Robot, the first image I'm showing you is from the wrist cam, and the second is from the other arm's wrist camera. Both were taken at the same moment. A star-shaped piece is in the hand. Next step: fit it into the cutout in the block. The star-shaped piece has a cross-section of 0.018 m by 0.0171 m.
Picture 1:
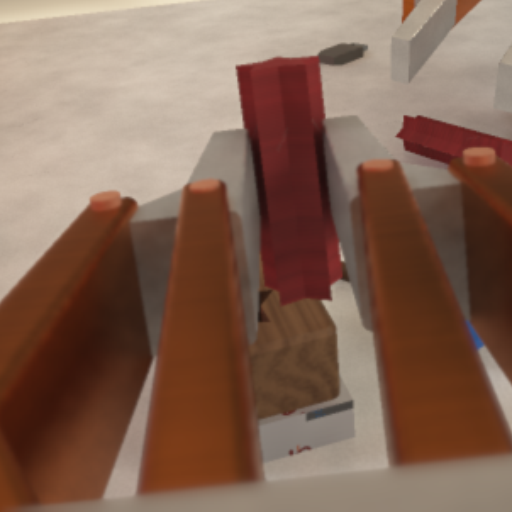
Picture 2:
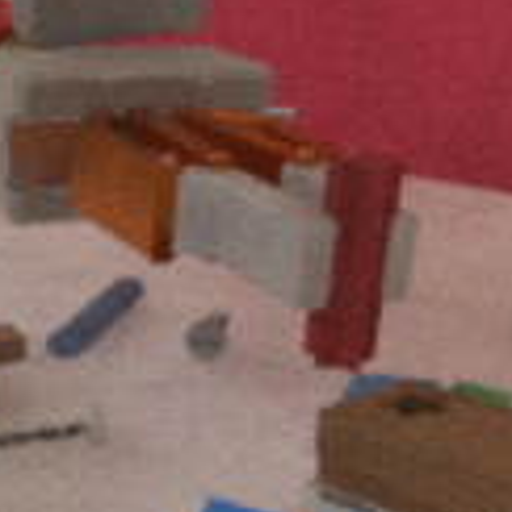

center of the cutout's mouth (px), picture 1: [236, 306]
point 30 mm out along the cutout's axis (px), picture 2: [422, 289]
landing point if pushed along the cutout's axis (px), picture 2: [337, 404]
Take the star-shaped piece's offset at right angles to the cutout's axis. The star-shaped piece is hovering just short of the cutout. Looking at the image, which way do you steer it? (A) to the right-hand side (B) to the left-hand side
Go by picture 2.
A
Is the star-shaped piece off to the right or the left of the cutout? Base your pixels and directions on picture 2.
It's off to the left.
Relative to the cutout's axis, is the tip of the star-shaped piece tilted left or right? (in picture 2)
left
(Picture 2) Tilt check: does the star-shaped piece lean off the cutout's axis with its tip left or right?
left
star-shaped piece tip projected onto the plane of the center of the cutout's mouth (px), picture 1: [307, 330]
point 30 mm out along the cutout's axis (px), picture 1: [223, 198]
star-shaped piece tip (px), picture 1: [304, 287]
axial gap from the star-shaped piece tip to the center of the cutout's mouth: 12 mm
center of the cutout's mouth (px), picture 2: [417, 405]
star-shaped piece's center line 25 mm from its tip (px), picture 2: [351, 265]
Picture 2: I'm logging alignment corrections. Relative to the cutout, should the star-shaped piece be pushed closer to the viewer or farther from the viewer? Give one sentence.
It should be pushed farther from the viewer.
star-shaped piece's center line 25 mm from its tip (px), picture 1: [291, 182]
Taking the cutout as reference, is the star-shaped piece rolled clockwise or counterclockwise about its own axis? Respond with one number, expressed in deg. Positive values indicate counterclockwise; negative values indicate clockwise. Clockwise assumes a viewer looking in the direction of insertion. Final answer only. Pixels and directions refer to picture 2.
-14
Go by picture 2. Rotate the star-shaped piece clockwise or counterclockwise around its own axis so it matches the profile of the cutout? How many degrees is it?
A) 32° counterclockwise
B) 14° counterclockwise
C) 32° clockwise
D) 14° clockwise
B
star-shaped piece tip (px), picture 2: [337, 359]
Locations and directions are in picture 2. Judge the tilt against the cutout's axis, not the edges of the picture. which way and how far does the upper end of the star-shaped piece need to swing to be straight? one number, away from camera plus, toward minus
+6°
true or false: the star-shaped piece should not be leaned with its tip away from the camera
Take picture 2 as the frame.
true
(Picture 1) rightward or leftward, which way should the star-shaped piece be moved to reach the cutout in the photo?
leftward
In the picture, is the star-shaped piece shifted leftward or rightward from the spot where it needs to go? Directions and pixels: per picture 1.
It's shifted rightward.
